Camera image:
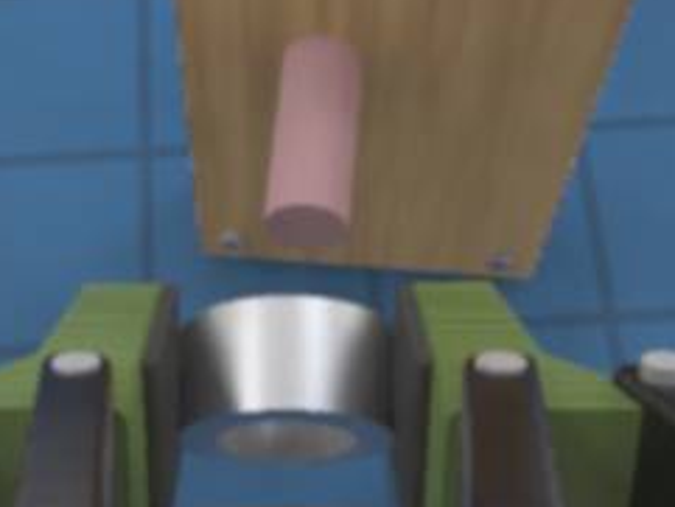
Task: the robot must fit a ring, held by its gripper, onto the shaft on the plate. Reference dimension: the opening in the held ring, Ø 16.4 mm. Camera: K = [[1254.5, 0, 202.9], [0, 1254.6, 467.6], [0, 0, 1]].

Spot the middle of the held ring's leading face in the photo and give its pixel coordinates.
[286, 335]

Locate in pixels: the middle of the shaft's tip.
[305, 228]

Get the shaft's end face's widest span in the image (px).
84

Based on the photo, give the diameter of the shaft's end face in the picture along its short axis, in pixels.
46

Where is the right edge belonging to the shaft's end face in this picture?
[347, 232]

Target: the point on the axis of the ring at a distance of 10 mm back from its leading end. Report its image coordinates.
[285, 414]

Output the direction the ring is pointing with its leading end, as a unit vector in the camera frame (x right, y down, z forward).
[0.02, -0.97, 0.26]

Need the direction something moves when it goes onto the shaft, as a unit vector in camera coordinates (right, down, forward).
[0.12, -0.92, 0.36]

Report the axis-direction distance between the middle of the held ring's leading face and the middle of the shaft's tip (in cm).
1.1

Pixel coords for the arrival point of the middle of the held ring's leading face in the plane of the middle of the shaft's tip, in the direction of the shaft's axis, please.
[295, 255]

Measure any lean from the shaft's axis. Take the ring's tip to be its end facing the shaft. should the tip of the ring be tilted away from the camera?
yes

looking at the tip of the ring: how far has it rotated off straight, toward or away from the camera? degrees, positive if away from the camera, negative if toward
-6.5°

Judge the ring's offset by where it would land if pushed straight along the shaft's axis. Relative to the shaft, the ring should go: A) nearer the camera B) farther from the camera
A

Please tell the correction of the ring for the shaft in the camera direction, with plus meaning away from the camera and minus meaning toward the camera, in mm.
-6 mm

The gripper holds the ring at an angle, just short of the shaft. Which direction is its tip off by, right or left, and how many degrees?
Left, 5.5 degrees

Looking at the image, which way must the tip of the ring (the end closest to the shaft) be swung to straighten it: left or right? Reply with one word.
right
